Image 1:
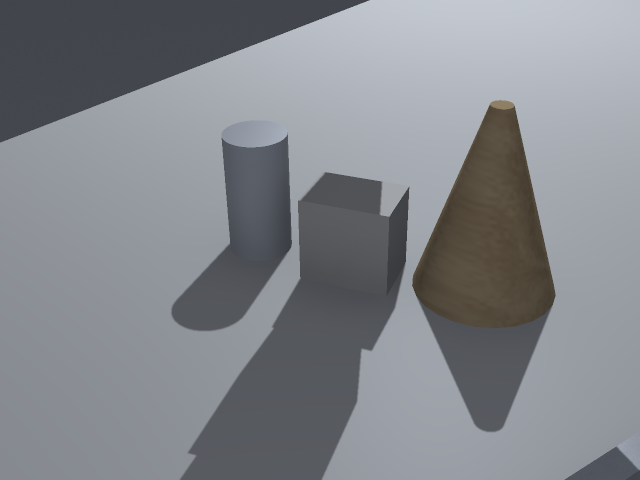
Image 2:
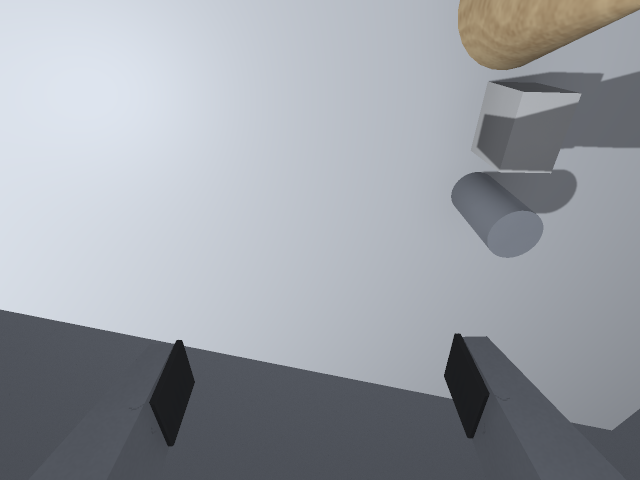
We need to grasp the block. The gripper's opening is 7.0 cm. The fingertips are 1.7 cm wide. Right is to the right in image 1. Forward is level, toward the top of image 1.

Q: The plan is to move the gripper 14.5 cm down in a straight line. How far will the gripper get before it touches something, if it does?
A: All the way
